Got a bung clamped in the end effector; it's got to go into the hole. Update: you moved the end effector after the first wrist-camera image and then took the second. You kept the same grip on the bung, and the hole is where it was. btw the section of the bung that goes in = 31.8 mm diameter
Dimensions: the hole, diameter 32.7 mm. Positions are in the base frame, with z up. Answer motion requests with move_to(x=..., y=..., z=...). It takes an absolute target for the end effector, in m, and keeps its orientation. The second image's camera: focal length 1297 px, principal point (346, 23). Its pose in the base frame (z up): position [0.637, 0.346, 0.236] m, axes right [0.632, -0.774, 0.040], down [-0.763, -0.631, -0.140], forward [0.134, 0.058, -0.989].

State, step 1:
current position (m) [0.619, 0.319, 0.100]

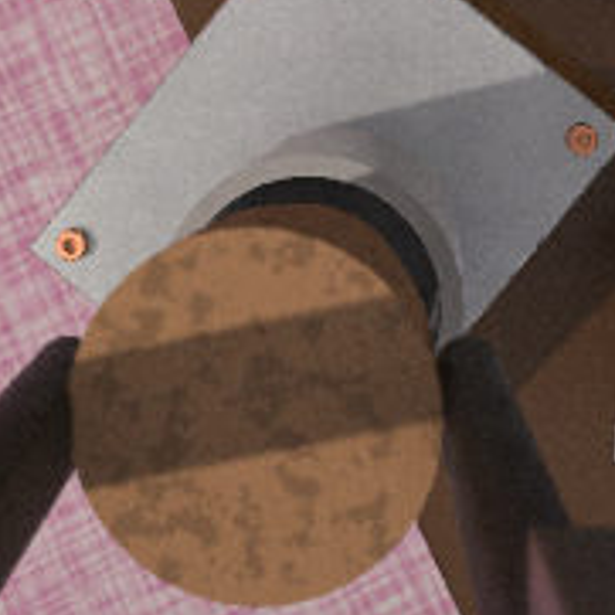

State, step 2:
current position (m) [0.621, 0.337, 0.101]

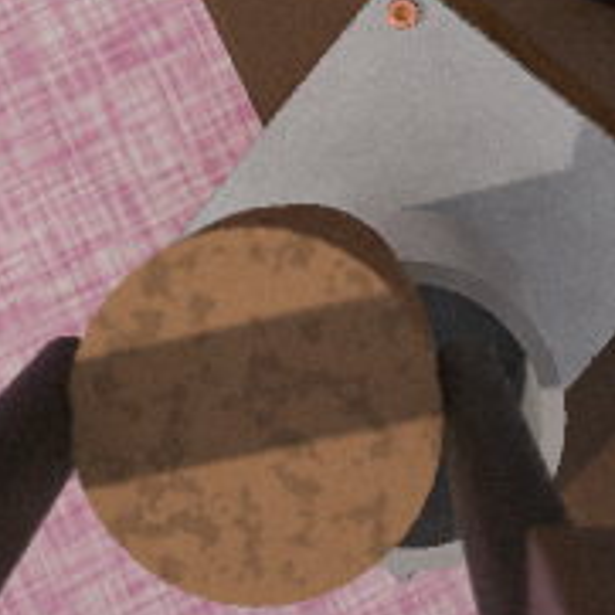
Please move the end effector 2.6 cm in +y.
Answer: move_to(x=0.621, y=0.363, z=0.101)

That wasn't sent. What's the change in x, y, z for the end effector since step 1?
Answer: [0.002, 0.018, 0.001]
